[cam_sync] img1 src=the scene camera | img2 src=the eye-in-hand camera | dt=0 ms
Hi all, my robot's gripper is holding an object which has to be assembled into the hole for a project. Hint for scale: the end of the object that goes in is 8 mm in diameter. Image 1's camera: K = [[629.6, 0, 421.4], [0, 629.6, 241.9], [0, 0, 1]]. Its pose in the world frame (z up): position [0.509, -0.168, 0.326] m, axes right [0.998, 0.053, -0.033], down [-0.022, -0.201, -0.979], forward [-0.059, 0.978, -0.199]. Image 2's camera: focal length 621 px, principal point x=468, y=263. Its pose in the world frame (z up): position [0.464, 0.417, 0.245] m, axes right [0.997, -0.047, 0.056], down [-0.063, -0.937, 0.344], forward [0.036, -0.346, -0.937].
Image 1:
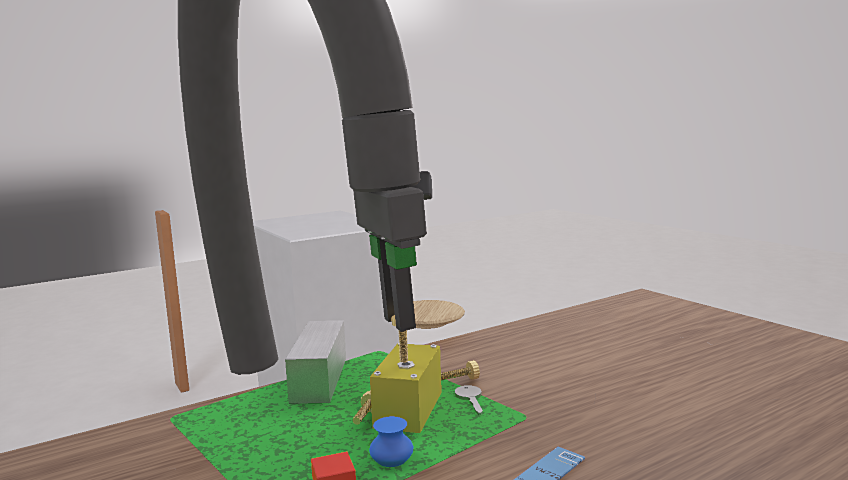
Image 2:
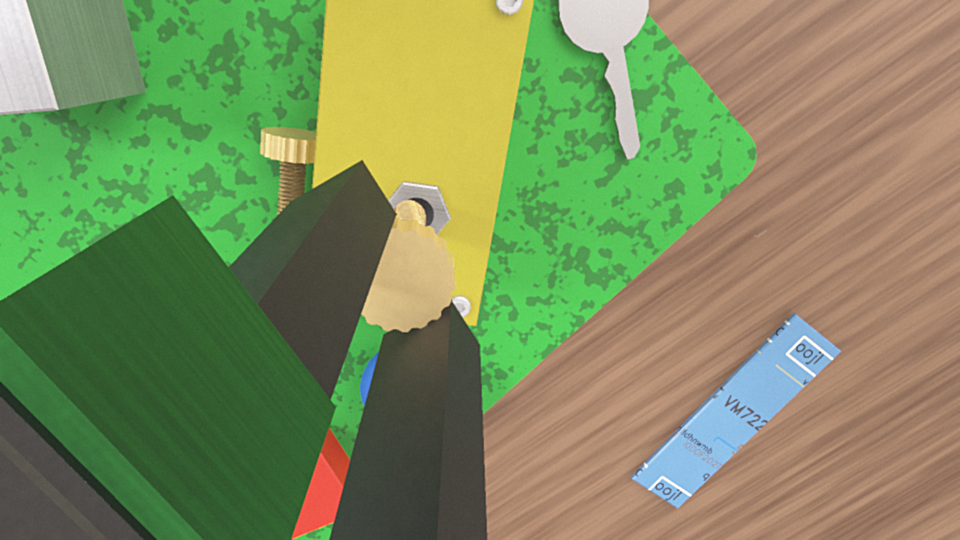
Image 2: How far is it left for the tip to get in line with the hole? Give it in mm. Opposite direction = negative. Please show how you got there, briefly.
Tip at x=408, y=216, hole at x=416, y=214
Gap along the axis ≈ 2.5 mm
Pushed straight in, it lands at x=409, y=213
Its miss has a component of 7.4 px left
Scale that way ≈ 4.18 px/mm
Offset = 7.4 / 4.18 = 1.8 mm
Answer: -1.8

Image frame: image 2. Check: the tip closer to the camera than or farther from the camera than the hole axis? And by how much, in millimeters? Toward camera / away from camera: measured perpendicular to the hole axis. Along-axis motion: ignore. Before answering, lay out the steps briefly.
Image 2: tip at x=408, y=216, hole at x=416, y=214
Image 1: tip at x=404, y=361, hole at x=405, y=363
Let g be the gap along the axis, d the offset away from image 2's camera, and s the offset to the right in image 2
s ≈ -1.8 mm
In image 2 it looks 0.5 mm out along the axis: 0.27 g + 0.96 d + 0.02 s = 0.5
In image 1 it looks 2.5 mm out along the axis: 0.92 g - 0.37 d - 0.1 s = 2.5
Solving: g = 2.5 mm, d = -0.1 mm
Answer: Closer, 0.1 mm

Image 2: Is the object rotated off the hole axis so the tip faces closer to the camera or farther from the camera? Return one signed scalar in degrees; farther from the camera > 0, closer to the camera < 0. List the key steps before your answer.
Tip at x=408, y=216
30 mm back along its center line: x=403, y=257
If it were straight, that would be at x=403, y=258
The difference has a component of 0.9 px closer to the camera
At about 4.92 px/mm, that's 0.9 / 4.92 = 0.2 mm
Its rear end leans asin(0.2 / 30) = 0° that way
Answer: 0
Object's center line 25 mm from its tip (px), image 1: x=402, y=335
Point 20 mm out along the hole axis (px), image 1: x=405, y=343
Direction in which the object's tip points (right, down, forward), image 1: [0.04, 0.98, 0.19]
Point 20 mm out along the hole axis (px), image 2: x=414, y=240
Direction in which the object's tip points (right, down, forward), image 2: [-0.05, -0.34, 0.94]
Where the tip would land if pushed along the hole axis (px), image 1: x=404, y=363

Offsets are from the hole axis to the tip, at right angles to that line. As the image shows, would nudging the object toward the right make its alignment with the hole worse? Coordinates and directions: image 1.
No

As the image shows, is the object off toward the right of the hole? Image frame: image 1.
No

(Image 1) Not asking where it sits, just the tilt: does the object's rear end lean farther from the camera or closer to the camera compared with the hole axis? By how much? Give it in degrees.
0°

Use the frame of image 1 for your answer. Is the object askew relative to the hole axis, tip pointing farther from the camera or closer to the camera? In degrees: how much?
0°
